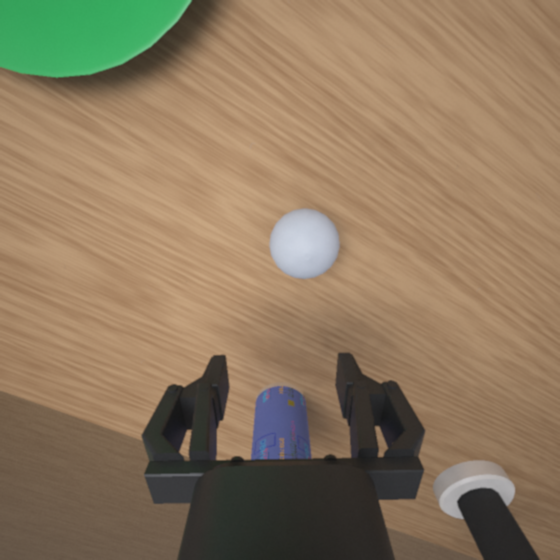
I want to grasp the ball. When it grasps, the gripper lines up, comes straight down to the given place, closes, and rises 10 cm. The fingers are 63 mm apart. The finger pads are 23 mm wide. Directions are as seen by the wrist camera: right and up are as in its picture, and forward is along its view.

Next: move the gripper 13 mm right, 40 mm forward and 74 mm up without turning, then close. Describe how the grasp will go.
It's held firmly, and lifts cleanly.

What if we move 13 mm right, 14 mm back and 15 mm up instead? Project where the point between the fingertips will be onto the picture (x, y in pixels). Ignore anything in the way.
(306, 351)

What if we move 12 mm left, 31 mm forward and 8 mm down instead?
(264, 368)

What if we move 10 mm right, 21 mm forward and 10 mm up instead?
(297, 345)

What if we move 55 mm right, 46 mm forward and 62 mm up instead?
(355, 267)

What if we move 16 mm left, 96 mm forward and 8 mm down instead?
(263, 347)

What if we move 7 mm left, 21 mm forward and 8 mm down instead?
(270, 373)

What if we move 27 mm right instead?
(329, 370)

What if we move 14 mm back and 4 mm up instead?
(282, 370)
